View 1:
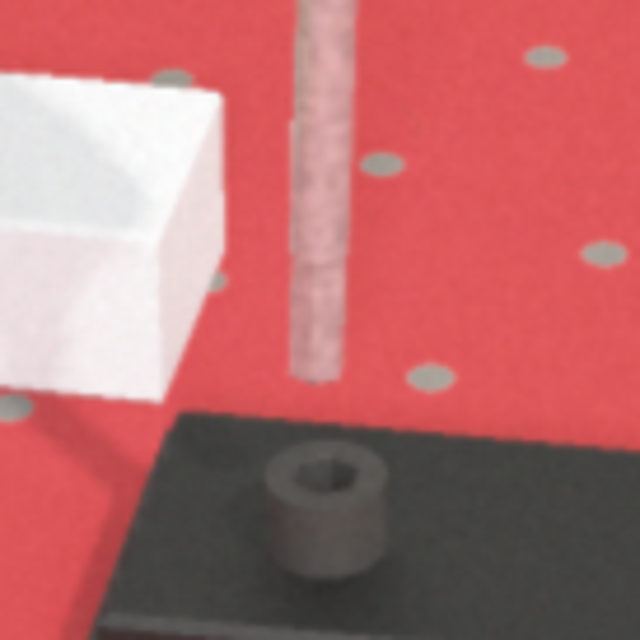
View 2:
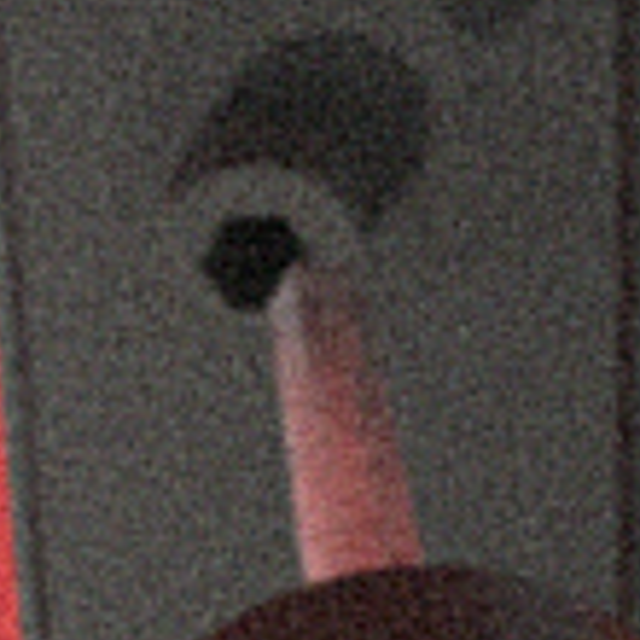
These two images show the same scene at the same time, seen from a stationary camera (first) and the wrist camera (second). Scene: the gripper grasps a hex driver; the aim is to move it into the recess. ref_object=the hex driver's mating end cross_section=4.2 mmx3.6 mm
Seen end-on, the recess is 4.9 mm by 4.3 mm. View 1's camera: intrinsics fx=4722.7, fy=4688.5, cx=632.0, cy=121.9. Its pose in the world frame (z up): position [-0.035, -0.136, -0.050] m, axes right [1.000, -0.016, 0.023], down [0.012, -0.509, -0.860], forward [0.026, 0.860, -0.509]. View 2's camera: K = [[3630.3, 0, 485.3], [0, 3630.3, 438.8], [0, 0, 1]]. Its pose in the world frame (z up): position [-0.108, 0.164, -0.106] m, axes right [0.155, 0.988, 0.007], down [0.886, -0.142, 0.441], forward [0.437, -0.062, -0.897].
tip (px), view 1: (315, 373)
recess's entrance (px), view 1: (326, 474)
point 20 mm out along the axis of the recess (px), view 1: (323, 242)
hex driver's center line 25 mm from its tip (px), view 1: (324, 60)
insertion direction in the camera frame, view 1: [-0.02, 0.86, 0.51]
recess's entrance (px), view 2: (258, 263)
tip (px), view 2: (319, 302)
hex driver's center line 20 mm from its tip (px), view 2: (358, 537)
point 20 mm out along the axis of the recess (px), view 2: (232, 475)
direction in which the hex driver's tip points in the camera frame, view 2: [-0.11, -0.45, 0.88]
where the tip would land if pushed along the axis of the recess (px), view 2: (324, 236)
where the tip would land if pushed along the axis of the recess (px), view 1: (316, 451)

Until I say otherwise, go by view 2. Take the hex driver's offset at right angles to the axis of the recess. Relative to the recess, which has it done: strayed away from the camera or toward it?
toward

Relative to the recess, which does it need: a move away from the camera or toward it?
away

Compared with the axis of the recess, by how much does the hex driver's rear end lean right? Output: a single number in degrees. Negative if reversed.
6.1
